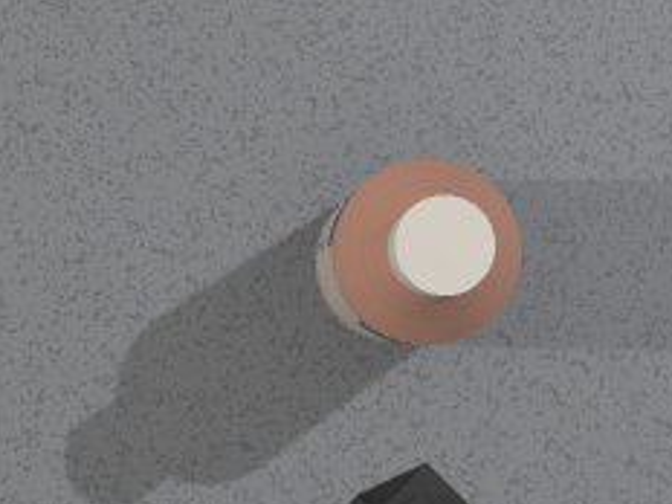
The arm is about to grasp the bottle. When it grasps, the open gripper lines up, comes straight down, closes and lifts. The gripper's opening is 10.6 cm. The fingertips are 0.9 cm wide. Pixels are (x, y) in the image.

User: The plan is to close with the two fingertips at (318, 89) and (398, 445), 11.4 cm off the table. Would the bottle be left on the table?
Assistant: Yes.
